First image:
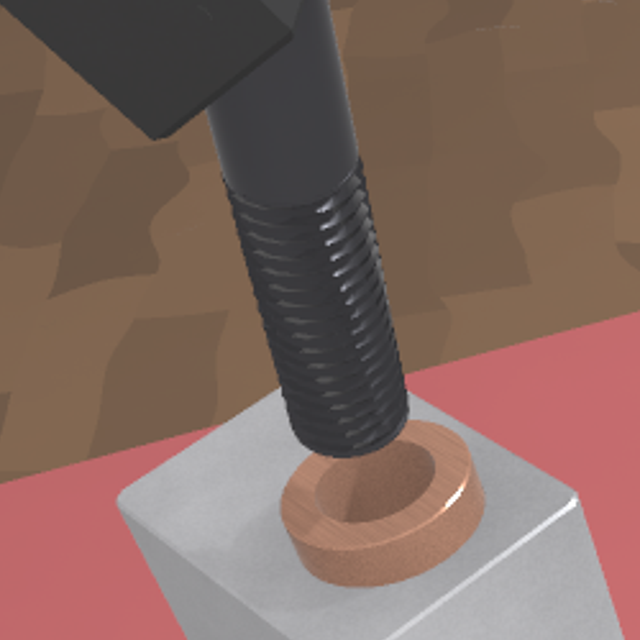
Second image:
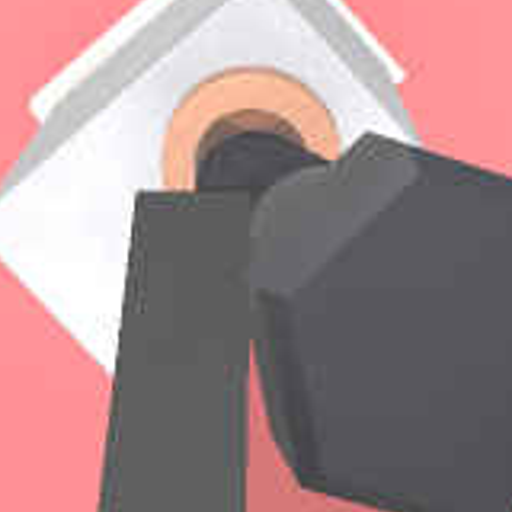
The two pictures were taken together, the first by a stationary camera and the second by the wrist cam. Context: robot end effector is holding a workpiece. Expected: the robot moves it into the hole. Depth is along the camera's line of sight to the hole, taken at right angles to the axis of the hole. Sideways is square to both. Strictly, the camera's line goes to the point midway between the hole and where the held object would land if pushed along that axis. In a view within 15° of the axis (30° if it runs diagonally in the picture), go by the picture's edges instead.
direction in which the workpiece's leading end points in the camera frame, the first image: [-0.01, 0.63, 0.78]
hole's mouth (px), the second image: (251, 164)
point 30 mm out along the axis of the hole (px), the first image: (317, 339)
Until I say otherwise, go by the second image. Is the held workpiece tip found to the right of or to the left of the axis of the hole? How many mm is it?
0.0 mm
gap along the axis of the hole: 14.0 mm
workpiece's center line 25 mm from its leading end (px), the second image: (278, 207)
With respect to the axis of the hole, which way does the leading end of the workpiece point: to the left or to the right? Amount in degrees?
9.6° left
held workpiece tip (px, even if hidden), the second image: (251, 185)
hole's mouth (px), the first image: (374, 480)
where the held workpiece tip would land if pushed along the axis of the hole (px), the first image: (376, 480)
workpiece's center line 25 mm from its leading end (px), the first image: (325, 307)
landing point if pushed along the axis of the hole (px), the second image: (251, 162)
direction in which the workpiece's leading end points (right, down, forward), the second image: [-0.14, -0.01, 0.99]
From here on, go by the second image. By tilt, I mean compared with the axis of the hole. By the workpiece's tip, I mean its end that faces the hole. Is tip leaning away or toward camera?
away
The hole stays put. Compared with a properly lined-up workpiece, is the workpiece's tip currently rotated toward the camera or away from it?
The tip is rotated 10.0° away from the camera.
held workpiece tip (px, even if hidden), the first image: (350, 416)
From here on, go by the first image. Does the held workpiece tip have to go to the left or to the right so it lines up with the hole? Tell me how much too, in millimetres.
0.3 mm left
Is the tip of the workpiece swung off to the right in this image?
No.
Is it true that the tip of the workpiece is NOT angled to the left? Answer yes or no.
no
